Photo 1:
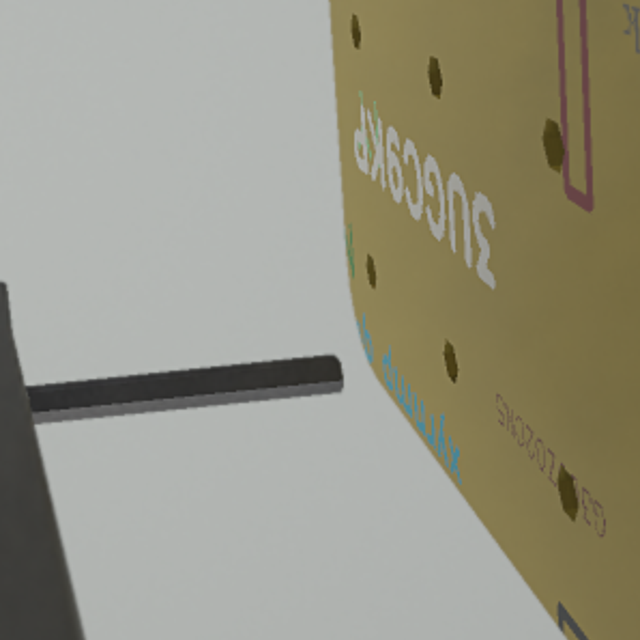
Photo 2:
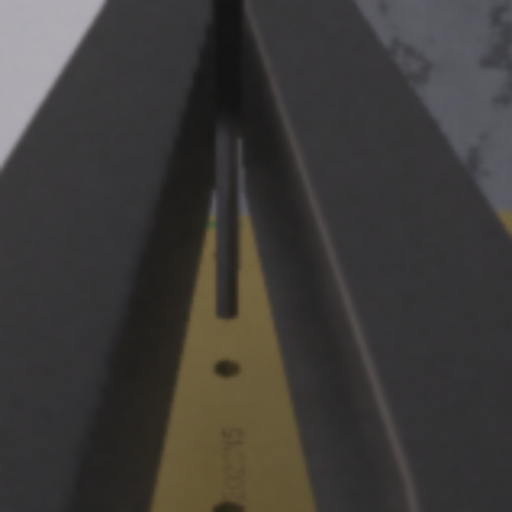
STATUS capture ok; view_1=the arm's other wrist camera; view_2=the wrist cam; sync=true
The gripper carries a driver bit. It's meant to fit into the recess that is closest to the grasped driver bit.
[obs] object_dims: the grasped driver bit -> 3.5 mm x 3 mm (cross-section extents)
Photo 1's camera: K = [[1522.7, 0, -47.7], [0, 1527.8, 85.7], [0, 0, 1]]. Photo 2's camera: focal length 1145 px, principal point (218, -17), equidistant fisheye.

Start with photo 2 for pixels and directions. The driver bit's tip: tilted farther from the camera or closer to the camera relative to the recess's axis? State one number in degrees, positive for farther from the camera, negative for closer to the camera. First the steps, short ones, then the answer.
If it were straight, the driver bit would be seen about 50° from end-on
It's seen about 51° from end-on
Its rear end leans 51 - 50 = 1° farther from the camera, so its tip points closer to the camera
So: -1
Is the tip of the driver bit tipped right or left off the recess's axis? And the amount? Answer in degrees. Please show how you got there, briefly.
Tip at (227, 313)
30 mm back along its center line: (228, 117)
If it were straight, that would be at (228, 118)
The difference has a component of 0.1 px right
At about 8.43 px/mm, that's 0.1 / 8.43 = 0.0 mm
Its rear end leans asin(0.0 / 30) = 0° that way
So: 0°
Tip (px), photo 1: (339, 373)
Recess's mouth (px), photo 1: (450, 361)
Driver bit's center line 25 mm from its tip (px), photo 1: (61, 402)
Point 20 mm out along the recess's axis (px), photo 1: (227, 385)
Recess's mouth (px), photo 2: (226, 368)
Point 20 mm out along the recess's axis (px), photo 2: (227, 253)
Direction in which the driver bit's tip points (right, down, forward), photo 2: [0.00, 0.92, 0.39]
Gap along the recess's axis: 9.9 mm
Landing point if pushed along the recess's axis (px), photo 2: (226, 368)
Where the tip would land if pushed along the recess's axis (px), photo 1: (450, 361)
